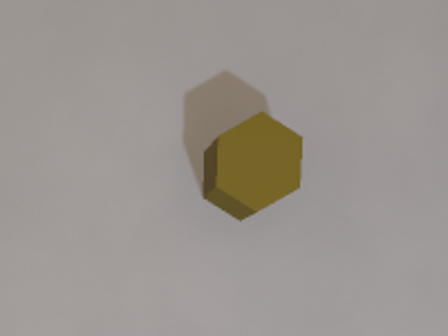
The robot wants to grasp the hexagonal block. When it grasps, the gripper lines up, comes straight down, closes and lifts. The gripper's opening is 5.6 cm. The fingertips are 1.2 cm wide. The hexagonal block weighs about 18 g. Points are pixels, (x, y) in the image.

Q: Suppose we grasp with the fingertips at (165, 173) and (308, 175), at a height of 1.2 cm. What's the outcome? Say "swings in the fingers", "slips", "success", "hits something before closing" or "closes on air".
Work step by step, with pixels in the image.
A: Way in: clear.
The fingers overlap it by 1.1 cm from their tips.
Width at the pads: 3.0 cm
Once gripped, the pads press on it head-on.
Weight: about 18 g
Center of mass: (250, 169), 0.2 cm horizontally from the middle of where it's gripped
The pads can hold that.
Answer: success
